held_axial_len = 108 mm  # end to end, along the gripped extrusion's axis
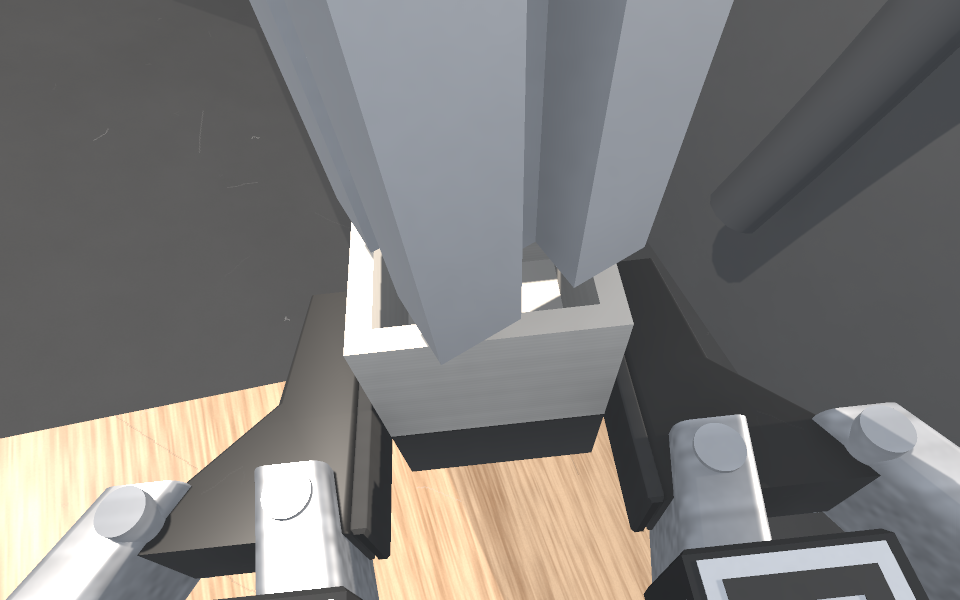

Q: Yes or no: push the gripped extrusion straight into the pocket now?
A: No. Tilt the gripped extrusion's back end 4 degrees to the far side, pivoting on its tip. Turn it 26 degrees clockwise, as seen from its back end. Shift the gripped extrusion 0.8 mm left and 3.8 mm to the far side. Then push it straight in.
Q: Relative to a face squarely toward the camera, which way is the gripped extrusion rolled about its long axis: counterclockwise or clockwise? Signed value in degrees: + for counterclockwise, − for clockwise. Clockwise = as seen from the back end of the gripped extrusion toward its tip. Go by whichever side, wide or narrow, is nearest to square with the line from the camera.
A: 28
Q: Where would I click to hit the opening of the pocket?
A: (476, 229)
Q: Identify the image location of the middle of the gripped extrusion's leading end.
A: (483, 221)
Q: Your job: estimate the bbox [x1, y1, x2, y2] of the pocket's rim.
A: [371, 149, 600, 329]
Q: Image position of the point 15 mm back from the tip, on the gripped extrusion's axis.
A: (471, 80)
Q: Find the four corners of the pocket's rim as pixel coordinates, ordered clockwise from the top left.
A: (376, 169), (561, 149), (600, 304), (371, 329)
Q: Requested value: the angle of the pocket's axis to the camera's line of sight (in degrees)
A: 41 degrees
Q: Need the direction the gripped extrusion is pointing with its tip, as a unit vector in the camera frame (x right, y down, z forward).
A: [0.06, 0.49, 0.87]
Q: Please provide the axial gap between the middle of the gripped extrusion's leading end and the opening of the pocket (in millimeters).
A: 5.4 mm
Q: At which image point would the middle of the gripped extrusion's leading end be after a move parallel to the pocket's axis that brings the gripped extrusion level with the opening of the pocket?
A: (486, 258)
